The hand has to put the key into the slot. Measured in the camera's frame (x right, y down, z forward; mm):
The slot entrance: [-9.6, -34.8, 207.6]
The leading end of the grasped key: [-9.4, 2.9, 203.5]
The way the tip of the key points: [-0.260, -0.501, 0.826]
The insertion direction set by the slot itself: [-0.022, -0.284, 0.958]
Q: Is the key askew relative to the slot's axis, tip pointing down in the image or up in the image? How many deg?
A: 14° up

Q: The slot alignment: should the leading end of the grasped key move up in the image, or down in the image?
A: up

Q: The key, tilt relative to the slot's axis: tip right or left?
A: left
